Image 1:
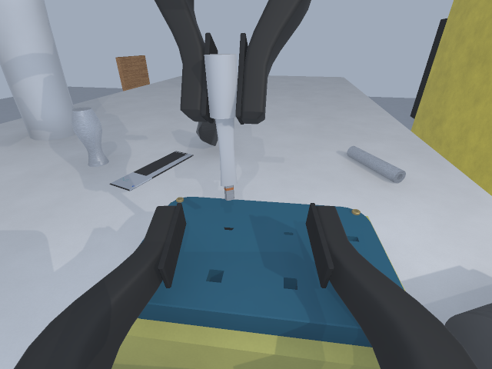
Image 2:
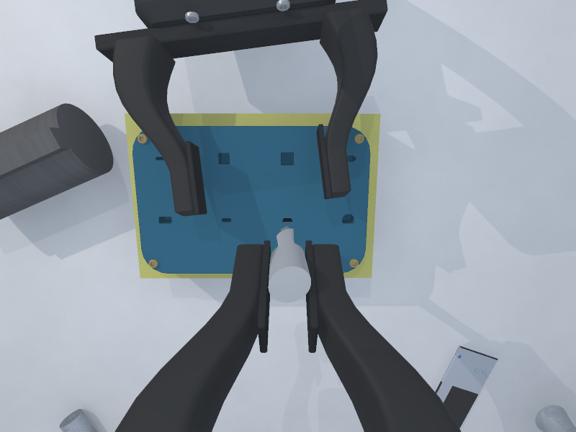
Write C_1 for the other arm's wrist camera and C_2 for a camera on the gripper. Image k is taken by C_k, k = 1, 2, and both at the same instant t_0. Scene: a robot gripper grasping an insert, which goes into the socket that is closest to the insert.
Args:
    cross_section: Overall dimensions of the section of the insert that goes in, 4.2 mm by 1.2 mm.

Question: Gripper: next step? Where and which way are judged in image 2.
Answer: Twist the insert 25 deg clockwise, as seen from its tail end. Shift the insert 0.1 cm right. Then guide it straight in.
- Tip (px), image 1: (230, 199)
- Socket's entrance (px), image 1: (228, 228)
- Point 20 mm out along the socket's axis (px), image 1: (227, 192)
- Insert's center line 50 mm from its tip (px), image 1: (222, 77)
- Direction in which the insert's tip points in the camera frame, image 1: [0.03, 0.87, 0.49]
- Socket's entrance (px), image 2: (287, 220)
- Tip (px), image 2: (284, 228)
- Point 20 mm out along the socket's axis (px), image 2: (287, 230)
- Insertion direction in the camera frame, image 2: [-0.01, -0.20, 0.98]
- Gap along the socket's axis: 1.7 cm
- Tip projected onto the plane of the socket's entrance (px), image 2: (284, 220)
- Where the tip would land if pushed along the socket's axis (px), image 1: (231, 228)
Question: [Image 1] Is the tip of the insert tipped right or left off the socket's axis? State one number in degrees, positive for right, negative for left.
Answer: 1
